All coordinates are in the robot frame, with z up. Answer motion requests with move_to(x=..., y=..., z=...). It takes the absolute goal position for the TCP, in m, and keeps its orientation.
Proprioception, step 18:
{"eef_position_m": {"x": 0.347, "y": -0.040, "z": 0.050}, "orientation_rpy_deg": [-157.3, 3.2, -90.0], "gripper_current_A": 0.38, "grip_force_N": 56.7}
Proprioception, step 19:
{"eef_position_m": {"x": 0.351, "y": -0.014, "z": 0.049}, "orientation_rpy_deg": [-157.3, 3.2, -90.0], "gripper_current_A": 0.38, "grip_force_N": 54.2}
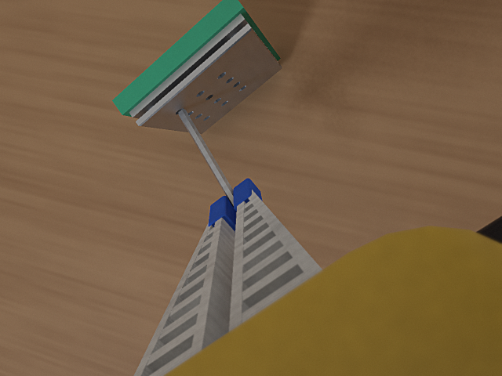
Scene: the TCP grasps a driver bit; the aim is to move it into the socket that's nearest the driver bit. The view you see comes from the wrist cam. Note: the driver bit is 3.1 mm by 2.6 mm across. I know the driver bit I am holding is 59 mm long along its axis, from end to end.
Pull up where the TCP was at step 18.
{"x": 0.347, "y": -0.040, "z": 0.050}
